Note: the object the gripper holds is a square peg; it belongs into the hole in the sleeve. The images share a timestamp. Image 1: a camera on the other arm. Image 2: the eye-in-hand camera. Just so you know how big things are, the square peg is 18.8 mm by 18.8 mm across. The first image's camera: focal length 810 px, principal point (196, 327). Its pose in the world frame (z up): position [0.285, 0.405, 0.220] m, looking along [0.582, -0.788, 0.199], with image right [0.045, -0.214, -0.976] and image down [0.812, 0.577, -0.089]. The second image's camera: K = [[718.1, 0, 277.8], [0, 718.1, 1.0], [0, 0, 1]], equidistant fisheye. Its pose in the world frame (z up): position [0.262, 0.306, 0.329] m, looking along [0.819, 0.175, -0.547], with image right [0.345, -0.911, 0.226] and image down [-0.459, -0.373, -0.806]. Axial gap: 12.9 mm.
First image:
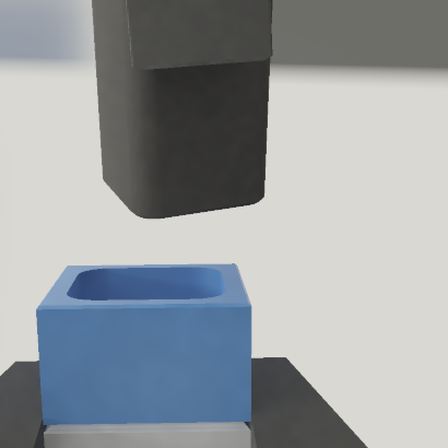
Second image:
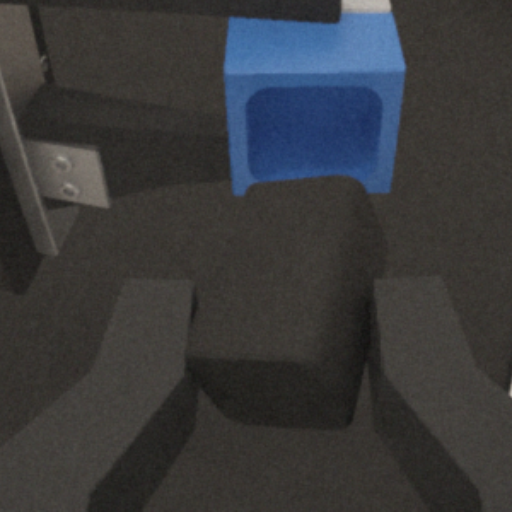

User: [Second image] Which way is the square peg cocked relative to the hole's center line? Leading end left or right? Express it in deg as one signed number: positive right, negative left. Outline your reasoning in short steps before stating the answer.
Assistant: Leading end at (318, 219)
30 mm back along its center line: (267, 389)
If it were straight, that would be at (327, 395)
The difference has a component of 60.3 px left
At about 8.06 px/mm, that's 60.3 / 8.06 = 7.5 mm
Its rear end leans asin(7.5 / 30) = 14° that way, so its leading end points right
Final answer: 14
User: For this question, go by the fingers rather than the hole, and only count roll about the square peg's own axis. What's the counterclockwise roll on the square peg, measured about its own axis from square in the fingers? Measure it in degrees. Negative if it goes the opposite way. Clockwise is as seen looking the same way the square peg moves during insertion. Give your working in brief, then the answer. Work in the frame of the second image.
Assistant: Across its leading end, its midline runs from (266, 223) to (374, 214)
Square in the fingers, that would run from (262, 209) to (376, 229)
So it's rolled about 21° counterclockwise
Final answer: 21
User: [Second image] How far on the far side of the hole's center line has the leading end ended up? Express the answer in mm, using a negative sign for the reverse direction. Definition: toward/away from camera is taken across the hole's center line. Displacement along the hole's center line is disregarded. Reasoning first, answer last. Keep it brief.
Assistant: The second image: leading end at (318, 219), hole at (313, 138)
The first image: leading end at (181, 189), hole at (148, 282)
Let g be the gap along the axis, d the offset away from the second image's camera, and s the offset to the right in the second image
s ≈ 0.1 mm
In the second image it looks 12.4 mm out along the axis: 0.68 g + 0.73 d = 12.4
In the first image it looks 12.7 mm out along the axis: 0.98 g + 0.21 s = 12.7
Solving: g = 12.9 mm, d = 4.9 mm
Final answer: 4.9
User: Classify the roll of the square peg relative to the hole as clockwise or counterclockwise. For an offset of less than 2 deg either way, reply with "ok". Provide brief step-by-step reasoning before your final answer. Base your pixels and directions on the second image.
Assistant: Across its leading end, its midline runs from (266, 223) to (374, 214)
Matched to the hole, that would run from (262, 209) to (376, 229)
So it's rolled about 21° counterclockwise
Final answer: Counterclockwise
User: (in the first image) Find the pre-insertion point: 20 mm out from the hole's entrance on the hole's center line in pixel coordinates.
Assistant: (144, 138)
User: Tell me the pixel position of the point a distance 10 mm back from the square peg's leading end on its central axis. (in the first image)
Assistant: (180, 117)
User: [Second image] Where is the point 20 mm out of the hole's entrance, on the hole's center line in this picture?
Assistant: (319, 234)
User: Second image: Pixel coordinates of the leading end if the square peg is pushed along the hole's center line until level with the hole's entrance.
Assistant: (315, 160)
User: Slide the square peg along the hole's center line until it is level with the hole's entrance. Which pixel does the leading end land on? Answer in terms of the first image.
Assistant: (182, 281)
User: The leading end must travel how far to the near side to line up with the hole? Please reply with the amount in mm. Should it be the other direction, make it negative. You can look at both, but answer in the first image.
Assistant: 0.3
